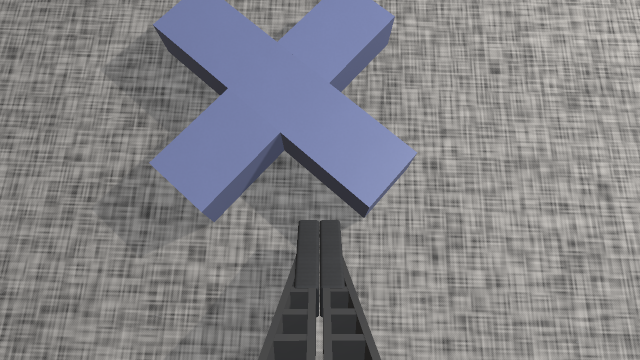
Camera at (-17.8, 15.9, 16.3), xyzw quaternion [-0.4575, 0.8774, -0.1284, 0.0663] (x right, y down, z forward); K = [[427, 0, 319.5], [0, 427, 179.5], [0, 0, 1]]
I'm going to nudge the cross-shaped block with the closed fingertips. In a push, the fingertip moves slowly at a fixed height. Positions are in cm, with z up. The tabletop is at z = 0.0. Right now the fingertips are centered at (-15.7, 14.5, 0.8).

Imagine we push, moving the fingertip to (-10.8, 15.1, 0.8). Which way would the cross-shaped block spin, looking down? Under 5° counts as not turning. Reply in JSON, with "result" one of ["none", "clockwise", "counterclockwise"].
{"result": "clockwise"}

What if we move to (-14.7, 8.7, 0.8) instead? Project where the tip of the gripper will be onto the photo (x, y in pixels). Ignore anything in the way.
(423, 128)
